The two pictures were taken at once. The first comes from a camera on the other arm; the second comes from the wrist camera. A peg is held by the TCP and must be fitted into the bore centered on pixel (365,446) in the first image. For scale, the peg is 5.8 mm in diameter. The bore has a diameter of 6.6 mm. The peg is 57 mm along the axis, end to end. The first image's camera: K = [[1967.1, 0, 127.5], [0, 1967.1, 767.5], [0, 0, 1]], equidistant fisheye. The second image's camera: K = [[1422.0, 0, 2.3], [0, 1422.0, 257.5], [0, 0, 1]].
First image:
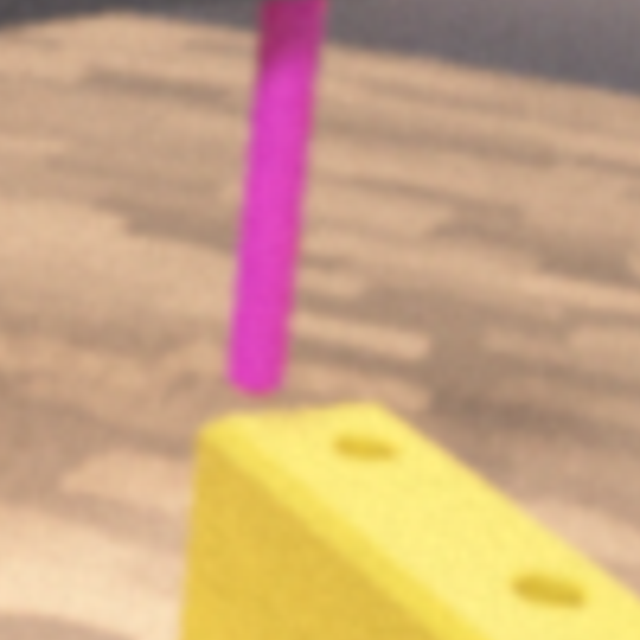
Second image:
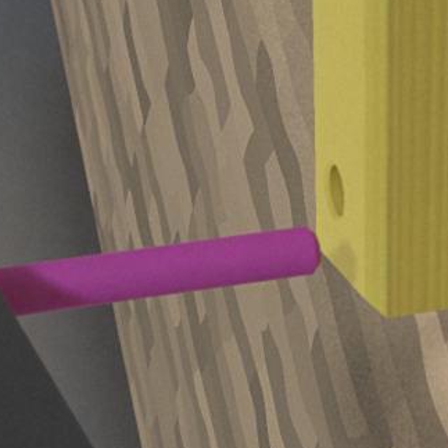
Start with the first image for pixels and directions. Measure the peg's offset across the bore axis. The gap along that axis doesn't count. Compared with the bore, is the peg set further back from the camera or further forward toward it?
Further forward

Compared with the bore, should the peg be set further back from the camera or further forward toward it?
Further back

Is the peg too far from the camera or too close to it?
Too close to the camera, by 4 mm.

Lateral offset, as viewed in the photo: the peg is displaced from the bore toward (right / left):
Left
